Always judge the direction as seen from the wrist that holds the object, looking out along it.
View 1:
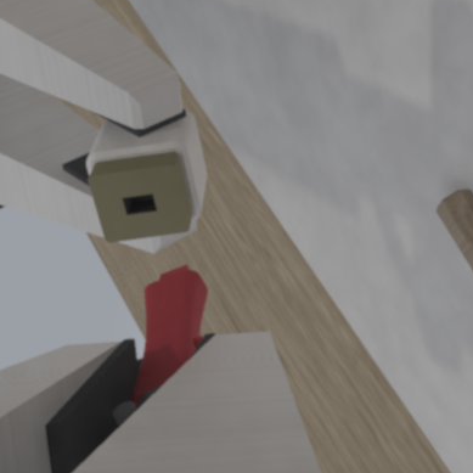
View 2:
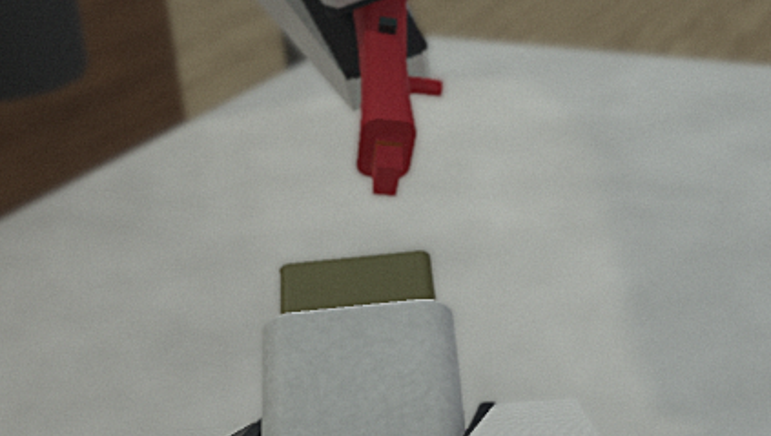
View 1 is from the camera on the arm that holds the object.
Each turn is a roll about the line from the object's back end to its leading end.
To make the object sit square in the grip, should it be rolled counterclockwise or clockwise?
Clockwise

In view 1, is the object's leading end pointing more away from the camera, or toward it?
Away

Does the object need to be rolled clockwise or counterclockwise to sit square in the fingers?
Clockwise
